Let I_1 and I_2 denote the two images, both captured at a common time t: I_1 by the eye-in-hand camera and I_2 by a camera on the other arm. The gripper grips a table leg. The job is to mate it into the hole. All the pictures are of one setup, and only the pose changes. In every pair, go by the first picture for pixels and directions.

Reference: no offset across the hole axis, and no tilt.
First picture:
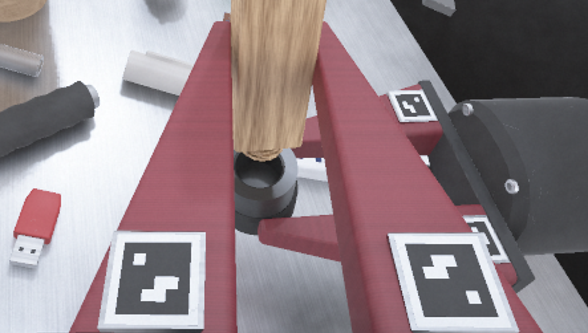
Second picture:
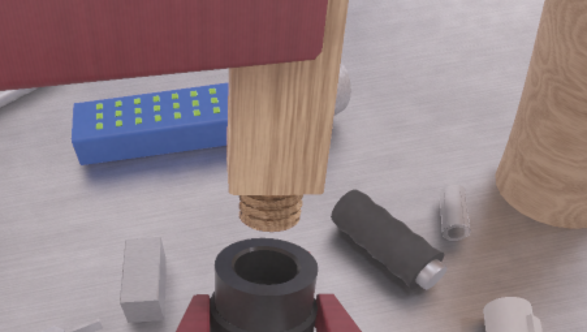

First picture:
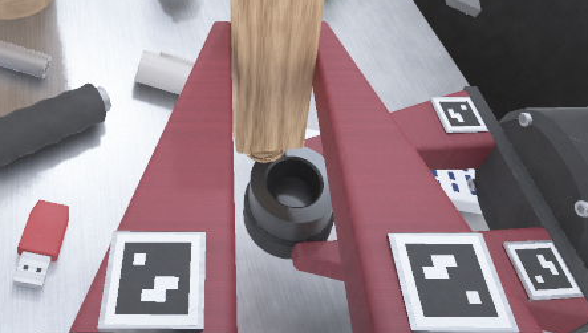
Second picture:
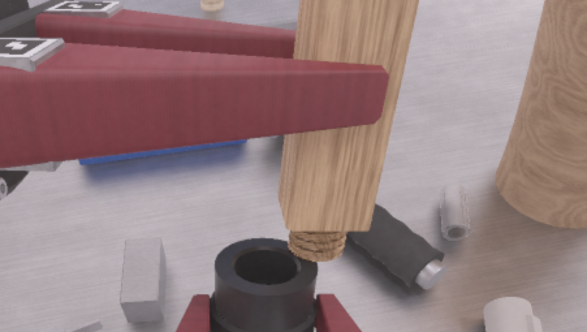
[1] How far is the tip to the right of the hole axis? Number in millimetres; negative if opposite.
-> -11.5
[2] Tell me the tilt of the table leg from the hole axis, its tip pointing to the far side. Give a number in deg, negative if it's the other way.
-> -1
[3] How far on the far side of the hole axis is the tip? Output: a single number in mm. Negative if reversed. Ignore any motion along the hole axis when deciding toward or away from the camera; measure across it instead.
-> 11.7
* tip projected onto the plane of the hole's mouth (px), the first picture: [263, 144]

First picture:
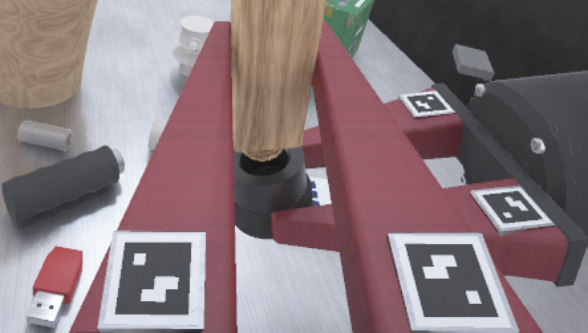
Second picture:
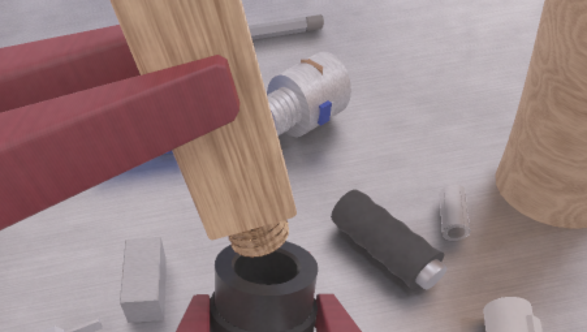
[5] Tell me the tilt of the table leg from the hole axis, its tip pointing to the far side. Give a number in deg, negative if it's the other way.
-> 18
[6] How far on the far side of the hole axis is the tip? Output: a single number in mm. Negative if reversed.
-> -1.9
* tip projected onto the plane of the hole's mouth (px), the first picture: [263, 161]

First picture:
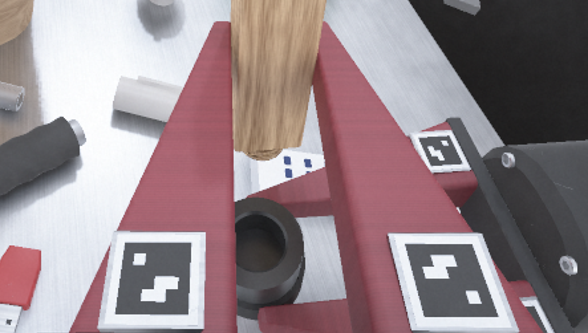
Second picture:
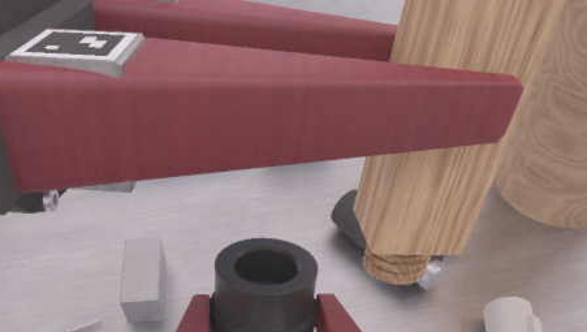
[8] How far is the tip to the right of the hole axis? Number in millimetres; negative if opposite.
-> 0.6
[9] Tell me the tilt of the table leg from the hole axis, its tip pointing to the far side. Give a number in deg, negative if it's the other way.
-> -2
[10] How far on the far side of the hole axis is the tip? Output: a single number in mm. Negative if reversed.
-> 32.7
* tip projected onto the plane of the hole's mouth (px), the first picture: [260, 147]
